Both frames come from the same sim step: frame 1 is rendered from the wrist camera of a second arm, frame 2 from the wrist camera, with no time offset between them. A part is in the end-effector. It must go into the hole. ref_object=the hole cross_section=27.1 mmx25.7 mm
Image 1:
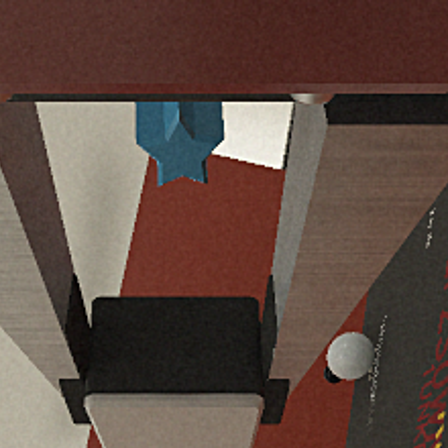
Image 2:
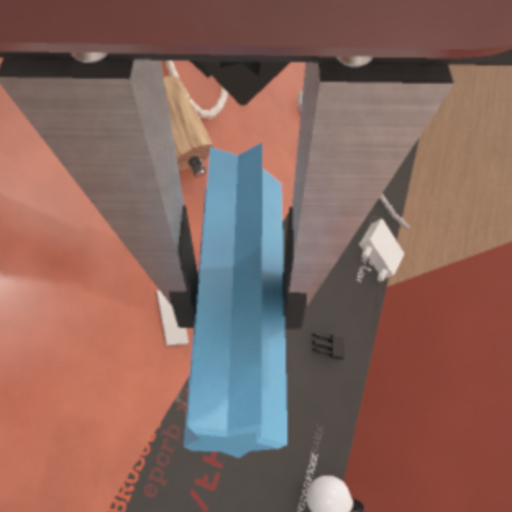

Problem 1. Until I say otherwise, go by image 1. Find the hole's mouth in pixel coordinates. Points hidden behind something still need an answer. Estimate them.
[178, 342]

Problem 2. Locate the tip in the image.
[181, 157]

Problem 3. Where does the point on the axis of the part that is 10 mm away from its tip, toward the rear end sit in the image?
[180, 132]

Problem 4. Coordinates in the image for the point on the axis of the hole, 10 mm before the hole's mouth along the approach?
[178, 309]

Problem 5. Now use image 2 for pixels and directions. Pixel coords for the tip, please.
[241, 173]

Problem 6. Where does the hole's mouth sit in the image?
[243, 41]

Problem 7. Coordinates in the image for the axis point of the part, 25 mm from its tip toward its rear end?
[239, 229]

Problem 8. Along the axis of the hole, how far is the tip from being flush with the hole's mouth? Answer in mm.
68 mm

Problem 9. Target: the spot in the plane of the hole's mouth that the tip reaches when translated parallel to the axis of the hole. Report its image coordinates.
[249, 49]

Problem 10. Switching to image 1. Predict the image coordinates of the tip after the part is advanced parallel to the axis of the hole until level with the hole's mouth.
[178, 349]

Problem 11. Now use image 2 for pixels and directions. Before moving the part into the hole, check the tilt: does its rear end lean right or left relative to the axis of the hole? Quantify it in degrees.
1.3° right

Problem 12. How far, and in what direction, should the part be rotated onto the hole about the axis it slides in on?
19.4 degrees counterclockwise

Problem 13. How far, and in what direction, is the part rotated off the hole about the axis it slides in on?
19.4 degrees clockwise

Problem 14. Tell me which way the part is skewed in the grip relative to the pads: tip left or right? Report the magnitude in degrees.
0.0°

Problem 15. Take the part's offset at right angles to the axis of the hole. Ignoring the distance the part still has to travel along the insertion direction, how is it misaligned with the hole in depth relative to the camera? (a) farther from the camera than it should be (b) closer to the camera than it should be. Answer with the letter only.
a

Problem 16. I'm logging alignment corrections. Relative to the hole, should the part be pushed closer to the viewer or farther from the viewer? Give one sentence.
It should be pushed closer to the viewer.

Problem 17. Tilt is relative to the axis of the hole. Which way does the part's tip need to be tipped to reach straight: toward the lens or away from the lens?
Toward the lens, by 2.1°.

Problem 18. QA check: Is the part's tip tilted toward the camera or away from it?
The tip is tilted 2.1° away from the camera.

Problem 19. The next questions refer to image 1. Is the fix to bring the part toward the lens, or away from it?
Toward the lens, 3 mm.

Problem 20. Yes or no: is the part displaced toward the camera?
No
